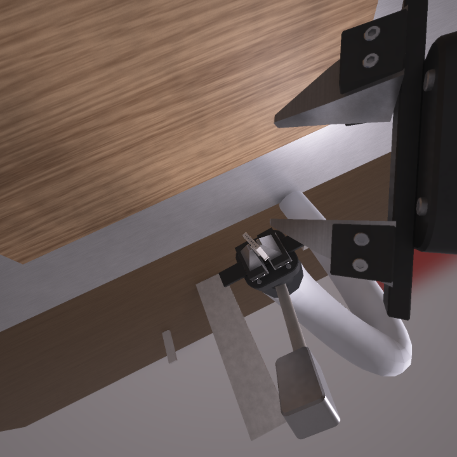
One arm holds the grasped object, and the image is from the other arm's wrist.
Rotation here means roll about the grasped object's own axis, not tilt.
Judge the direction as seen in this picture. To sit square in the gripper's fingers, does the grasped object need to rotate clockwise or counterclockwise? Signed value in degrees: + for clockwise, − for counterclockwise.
14.9

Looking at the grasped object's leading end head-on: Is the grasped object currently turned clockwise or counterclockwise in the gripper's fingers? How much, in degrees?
counterclockwise, 14.9°
